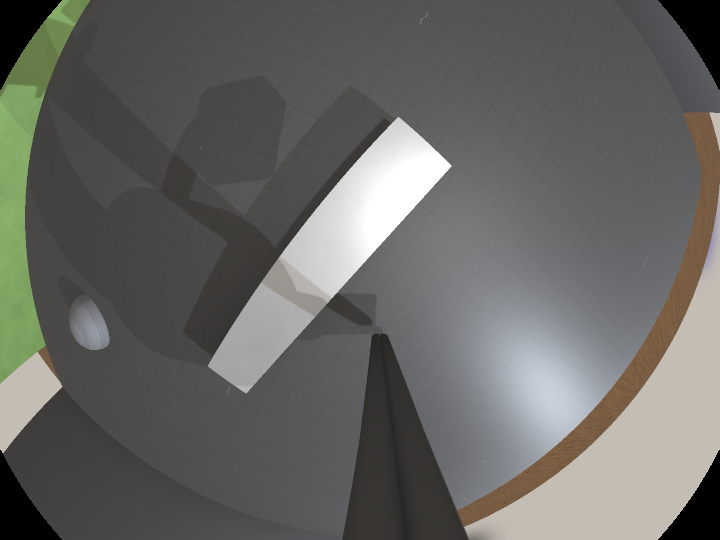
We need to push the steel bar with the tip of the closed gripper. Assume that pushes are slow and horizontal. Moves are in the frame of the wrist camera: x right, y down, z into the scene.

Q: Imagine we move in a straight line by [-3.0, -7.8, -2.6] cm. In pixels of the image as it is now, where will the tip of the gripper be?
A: [311, 162]

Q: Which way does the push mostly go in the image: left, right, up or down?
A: up

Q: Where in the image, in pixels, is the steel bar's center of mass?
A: [300, 282]

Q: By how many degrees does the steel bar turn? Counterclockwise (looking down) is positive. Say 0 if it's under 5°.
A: 28

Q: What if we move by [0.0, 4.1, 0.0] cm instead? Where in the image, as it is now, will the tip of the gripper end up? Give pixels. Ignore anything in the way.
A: [378, 405]

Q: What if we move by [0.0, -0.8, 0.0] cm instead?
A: [379, 321]
